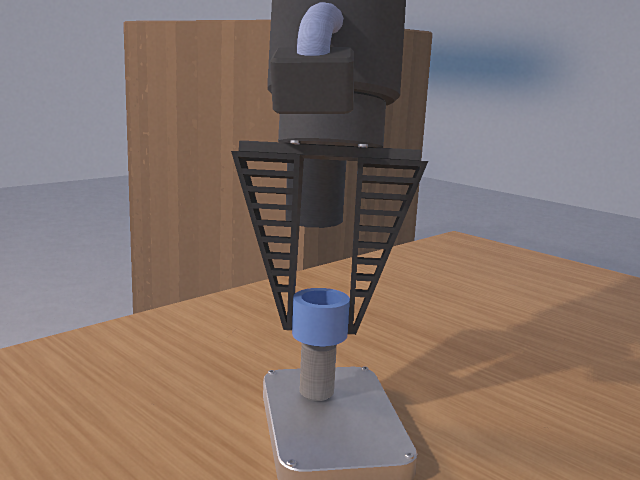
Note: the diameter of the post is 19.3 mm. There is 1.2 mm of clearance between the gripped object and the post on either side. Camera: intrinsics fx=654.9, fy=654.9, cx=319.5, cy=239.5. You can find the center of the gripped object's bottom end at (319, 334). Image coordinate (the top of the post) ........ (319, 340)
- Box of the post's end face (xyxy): [305, 334, 333, 346]
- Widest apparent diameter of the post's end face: 28 px
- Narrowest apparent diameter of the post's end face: 12 px
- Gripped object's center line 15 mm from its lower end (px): (321, 308)
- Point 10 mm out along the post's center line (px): (320, 323)
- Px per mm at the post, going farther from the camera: 0.8
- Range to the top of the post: 36.2 cm
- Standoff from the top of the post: 4 mm
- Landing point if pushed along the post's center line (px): (319, 340)
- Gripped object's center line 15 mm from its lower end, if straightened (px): (321, 308)
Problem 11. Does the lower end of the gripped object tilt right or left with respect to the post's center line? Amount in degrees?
0 degrees
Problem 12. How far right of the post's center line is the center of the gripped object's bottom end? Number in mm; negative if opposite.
0
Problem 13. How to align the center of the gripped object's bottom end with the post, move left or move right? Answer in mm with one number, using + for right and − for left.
0
